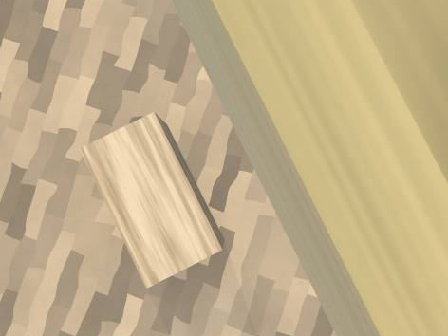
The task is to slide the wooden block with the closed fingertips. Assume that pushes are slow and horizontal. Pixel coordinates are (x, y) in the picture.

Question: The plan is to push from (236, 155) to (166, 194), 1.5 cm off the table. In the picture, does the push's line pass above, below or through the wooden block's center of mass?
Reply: Through it

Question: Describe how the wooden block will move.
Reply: It slides along with almost no turn.
